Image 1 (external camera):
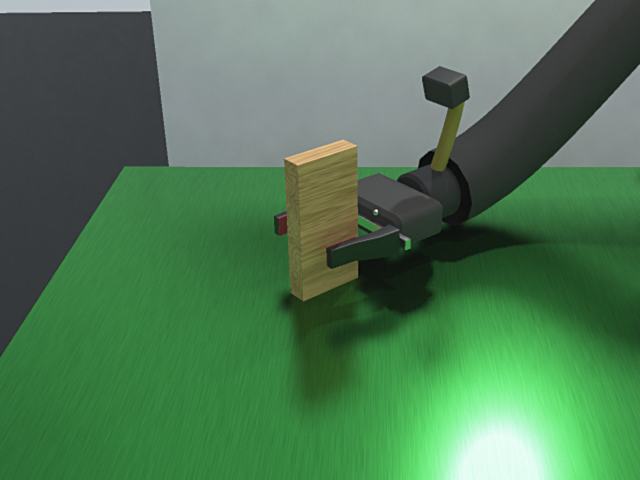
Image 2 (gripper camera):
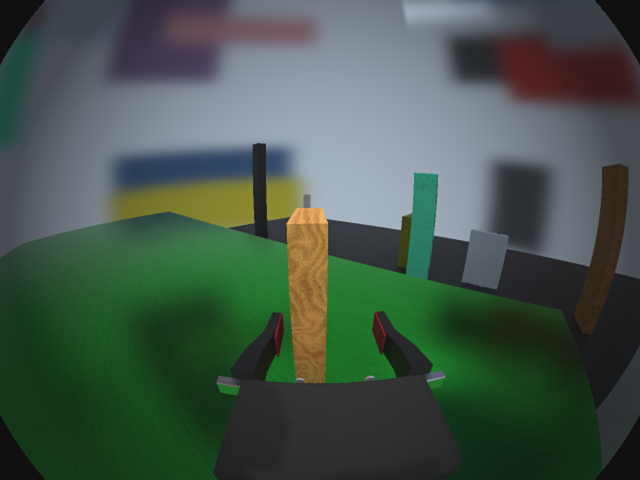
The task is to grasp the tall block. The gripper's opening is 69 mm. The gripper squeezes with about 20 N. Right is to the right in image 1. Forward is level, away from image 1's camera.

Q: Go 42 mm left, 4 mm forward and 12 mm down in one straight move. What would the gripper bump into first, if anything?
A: The tall block
